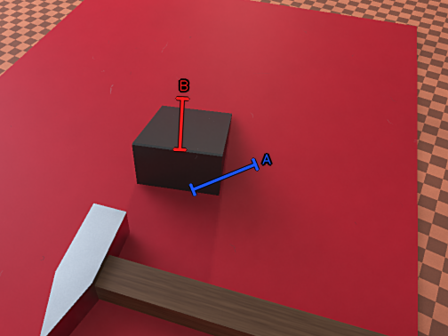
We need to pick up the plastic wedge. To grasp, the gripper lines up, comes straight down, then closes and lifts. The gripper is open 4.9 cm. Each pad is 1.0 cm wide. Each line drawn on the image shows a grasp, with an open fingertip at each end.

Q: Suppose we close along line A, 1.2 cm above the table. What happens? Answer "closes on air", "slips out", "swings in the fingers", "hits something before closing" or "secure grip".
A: slips out
